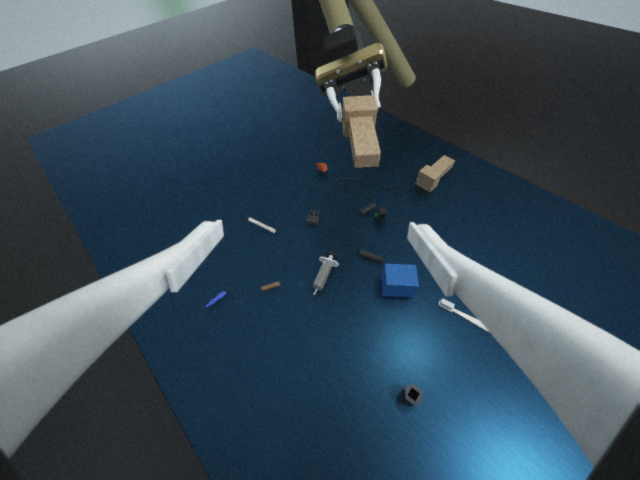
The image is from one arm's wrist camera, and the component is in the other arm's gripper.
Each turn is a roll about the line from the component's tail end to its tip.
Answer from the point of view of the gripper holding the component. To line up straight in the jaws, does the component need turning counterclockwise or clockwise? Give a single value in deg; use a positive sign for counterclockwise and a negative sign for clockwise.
-19
